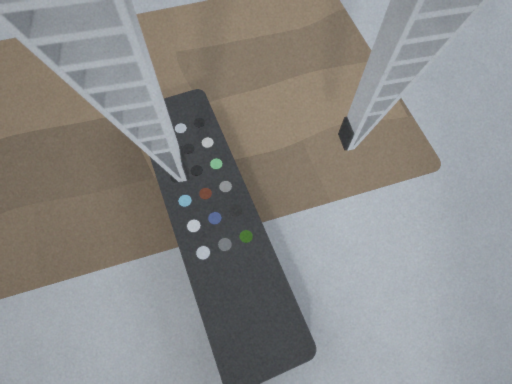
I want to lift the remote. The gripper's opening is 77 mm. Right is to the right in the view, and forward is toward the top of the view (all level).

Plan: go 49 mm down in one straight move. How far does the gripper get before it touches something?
About 31 mm
